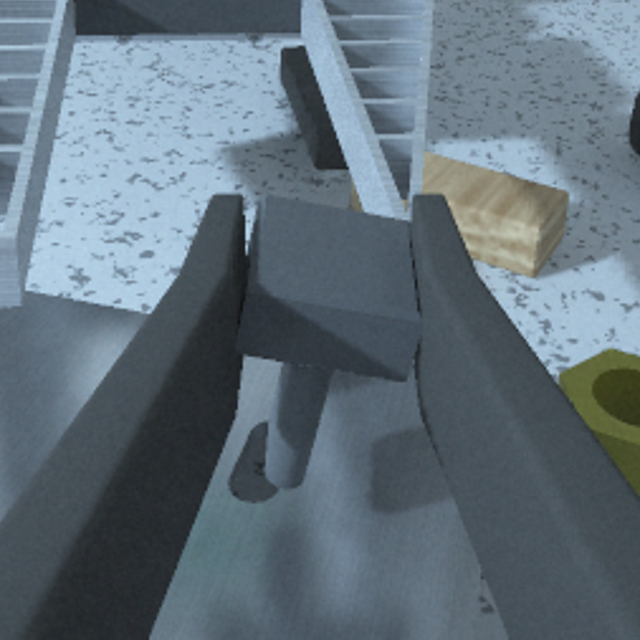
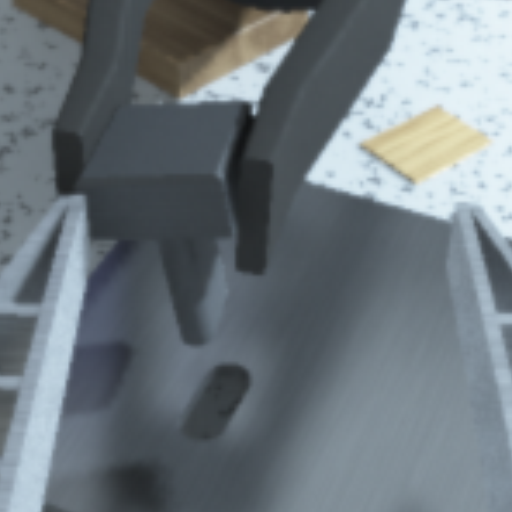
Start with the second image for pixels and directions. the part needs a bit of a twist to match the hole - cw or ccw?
cw
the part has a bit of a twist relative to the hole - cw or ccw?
ccw
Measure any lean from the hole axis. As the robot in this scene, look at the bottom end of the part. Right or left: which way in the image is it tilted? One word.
right
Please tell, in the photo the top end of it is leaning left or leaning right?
left
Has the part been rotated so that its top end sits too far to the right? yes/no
no
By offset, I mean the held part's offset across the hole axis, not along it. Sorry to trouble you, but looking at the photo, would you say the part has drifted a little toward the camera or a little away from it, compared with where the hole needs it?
away
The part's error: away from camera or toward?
Away from the camera.
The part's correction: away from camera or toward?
Toward the camera.
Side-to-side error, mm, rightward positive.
-1 mm
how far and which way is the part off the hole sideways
1 mm left
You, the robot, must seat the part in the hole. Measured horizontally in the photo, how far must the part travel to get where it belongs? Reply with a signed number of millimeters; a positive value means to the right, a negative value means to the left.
+1 mm
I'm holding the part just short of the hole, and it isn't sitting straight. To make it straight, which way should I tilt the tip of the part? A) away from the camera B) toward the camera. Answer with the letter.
A
